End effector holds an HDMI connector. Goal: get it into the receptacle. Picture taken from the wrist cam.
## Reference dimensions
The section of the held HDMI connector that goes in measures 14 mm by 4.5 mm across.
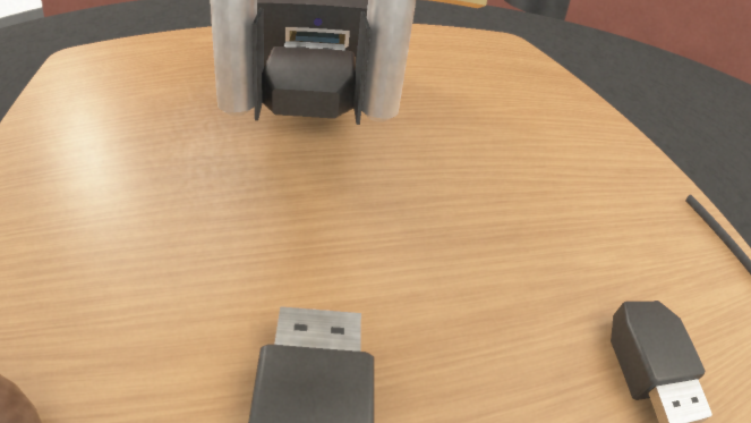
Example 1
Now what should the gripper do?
It's lined up and straight, so guide it straight in.

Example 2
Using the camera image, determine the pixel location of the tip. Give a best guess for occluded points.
[315, 50]

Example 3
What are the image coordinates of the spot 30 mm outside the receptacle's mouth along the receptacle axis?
[308, 87]

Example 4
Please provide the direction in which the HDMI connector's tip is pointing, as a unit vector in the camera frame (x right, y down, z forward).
[0.06, -0.74, 0.67]

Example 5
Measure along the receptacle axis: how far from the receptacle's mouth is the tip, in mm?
8 mm

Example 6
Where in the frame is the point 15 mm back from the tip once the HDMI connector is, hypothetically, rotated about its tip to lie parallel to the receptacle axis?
[310, 74]

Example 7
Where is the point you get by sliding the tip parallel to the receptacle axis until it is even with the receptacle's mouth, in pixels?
[316, 40]
